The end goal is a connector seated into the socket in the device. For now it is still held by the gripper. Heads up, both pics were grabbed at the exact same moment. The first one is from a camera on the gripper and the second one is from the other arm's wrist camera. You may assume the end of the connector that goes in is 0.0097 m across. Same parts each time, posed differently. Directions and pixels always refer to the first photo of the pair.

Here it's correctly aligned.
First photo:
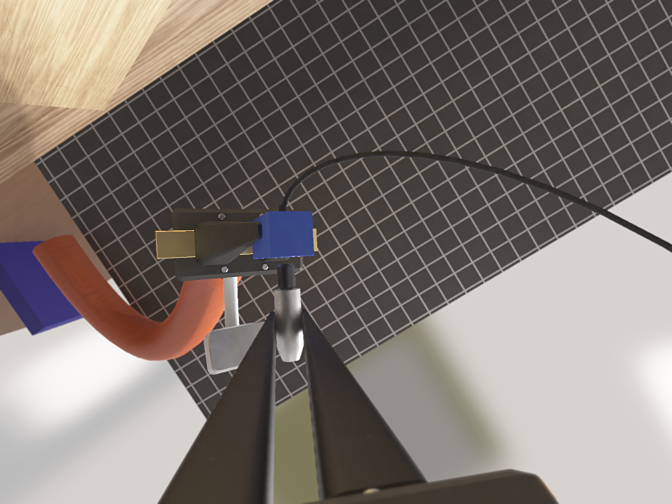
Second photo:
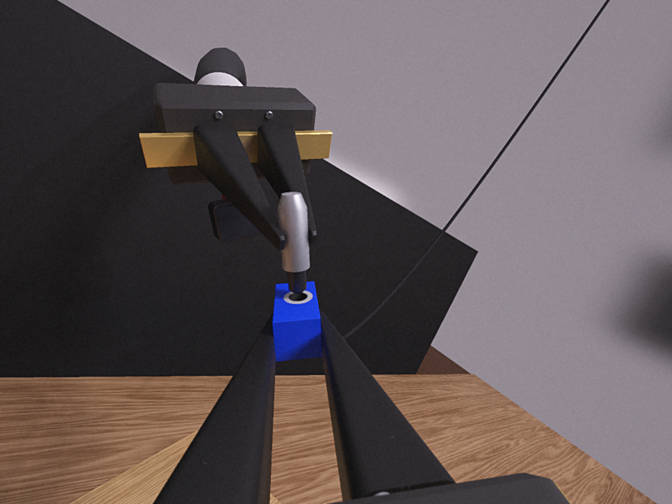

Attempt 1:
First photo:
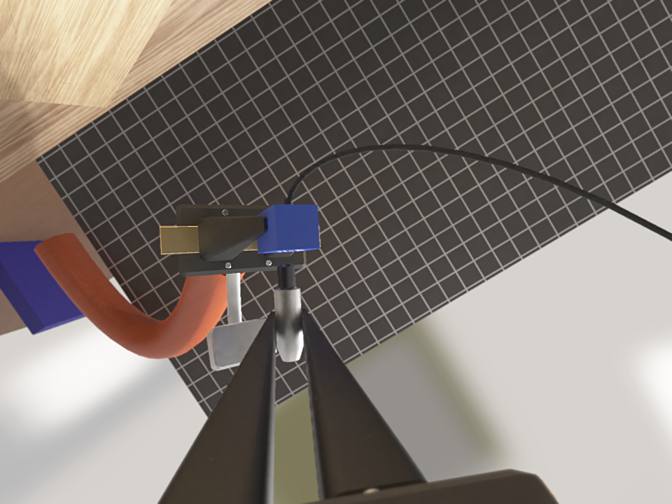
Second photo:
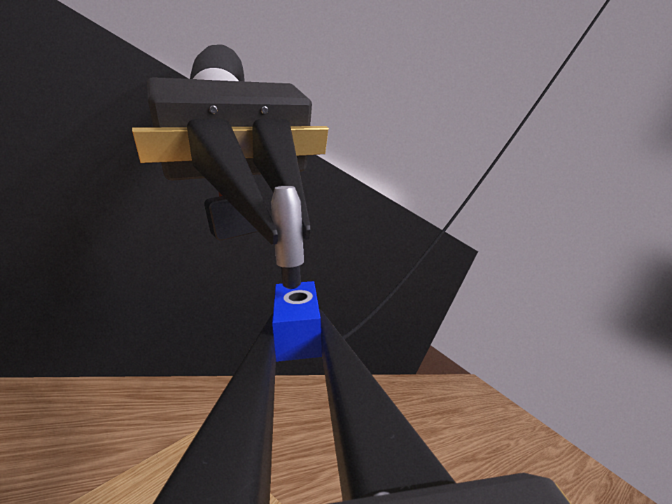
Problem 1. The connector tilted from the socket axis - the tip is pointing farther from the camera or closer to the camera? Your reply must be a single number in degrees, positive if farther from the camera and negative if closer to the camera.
0
